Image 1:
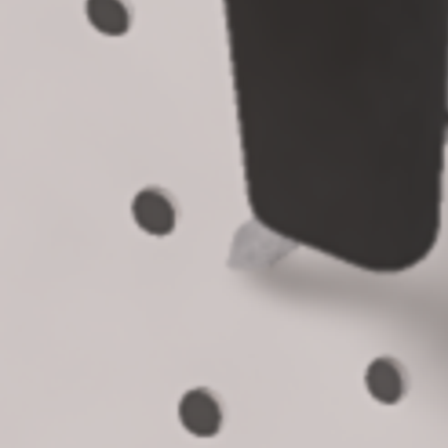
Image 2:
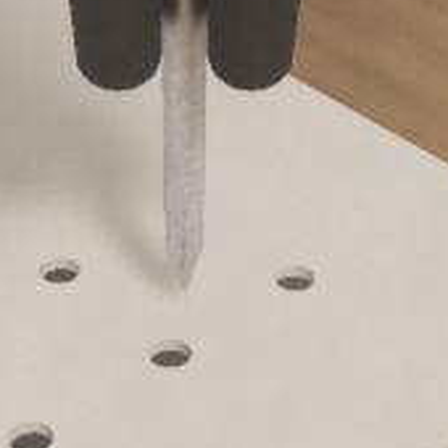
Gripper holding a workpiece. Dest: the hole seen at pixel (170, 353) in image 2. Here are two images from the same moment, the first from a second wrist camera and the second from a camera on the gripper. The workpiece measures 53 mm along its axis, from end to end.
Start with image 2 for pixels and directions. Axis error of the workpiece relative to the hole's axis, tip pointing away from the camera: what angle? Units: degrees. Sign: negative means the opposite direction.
0
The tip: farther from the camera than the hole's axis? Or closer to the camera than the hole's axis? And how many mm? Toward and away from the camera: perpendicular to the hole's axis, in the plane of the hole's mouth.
8.2 mm farther
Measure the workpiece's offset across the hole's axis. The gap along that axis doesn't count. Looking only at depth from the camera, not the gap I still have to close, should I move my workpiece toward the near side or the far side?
Toward the near side.
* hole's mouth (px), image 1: x=156, y=210
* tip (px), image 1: x=229, y=264
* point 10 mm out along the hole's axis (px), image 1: x=192, y=179
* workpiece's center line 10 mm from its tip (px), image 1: x=268, y=236
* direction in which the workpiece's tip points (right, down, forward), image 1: [-0.42, 0.14, 0.90]
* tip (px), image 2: x=184, y=289
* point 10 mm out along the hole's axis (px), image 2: x=169, y=284
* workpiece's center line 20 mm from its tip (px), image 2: x=184, y=145
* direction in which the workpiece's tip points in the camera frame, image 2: [0.00, 0.76, 0.65]
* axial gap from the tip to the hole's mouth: 2.5 mm
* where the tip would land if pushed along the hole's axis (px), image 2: x=184, y=306
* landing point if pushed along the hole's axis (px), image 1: x=220, y=271
